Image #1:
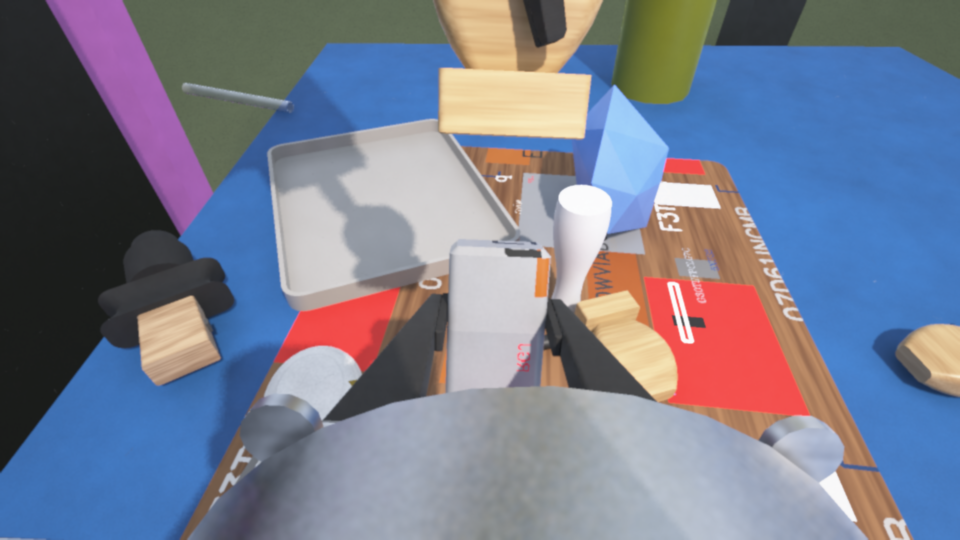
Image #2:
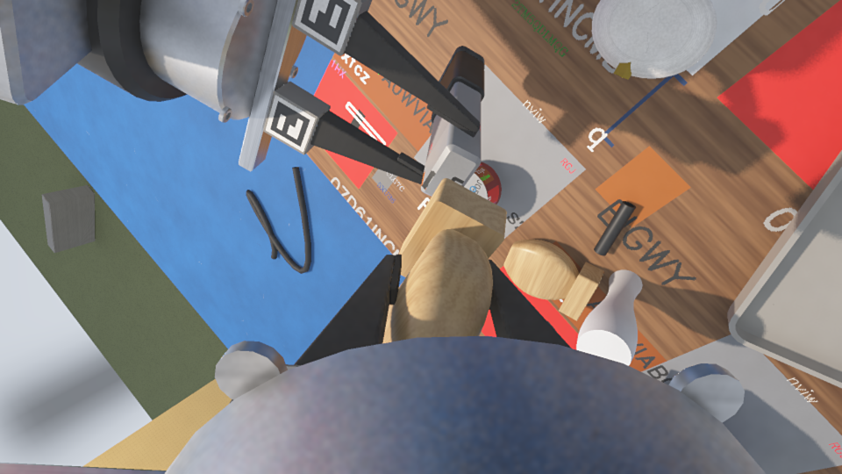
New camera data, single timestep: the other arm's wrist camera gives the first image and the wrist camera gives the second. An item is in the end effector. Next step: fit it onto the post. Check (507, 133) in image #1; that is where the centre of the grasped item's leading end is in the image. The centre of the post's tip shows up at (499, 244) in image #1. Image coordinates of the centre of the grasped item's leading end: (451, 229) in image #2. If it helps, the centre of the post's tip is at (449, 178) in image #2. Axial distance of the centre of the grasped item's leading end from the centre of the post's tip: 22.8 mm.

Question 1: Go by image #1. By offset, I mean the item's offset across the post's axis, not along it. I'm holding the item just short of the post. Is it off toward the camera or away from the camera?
It's off away from the camera.

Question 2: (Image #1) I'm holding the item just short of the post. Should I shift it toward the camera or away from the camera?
I should shift it toward the camera.

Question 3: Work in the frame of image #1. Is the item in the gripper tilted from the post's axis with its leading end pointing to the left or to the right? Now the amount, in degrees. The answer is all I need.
left, 0.3°

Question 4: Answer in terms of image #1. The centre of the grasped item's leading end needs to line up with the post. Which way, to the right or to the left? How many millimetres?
left, 0.4 mm

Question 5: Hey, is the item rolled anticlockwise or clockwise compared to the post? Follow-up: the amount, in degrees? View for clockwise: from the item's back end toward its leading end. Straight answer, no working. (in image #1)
anticlockwise, 1.8°

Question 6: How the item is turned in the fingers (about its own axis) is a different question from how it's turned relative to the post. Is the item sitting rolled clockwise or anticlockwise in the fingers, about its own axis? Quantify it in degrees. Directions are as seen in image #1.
clockwise, 23.3°

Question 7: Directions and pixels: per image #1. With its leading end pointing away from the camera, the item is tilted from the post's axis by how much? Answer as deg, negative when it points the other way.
+6.9

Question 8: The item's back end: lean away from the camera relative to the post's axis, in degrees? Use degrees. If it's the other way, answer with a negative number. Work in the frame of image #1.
-6.9
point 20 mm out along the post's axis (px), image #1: (504, 146)
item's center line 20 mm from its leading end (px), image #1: (513, 25)
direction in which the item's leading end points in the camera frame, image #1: [-0.04, 0.94, 0.34]
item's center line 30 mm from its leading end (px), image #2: (430, 308)
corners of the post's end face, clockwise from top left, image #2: (450, 150), (476, 163), (448, 203), (424, 191)
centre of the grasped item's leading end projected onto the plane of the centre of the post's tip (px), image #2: (455, 183)
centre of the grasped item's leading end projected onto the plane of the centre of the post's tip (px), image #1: (501, 242)

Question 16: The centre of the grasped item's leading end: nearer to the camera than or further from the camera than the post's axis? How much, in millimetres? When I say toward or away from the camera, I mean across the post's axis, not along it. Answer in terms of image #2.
further, 1.6 mm

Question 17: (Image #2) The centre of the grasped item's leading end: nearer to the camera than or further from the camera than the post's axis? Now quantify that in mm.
further, 1.6 mm
